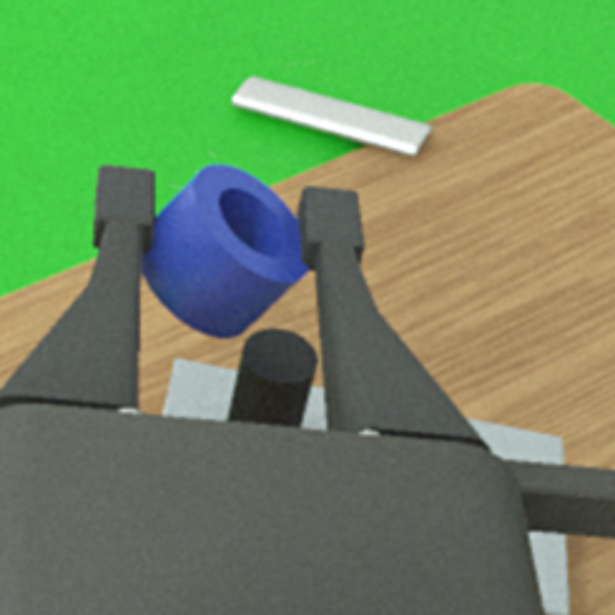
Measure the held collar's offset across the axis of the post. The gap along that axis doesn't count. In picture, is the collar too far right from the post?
No
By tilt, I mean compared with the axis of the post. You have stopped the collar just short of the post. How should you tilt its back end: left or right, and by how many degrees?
Left, 28°
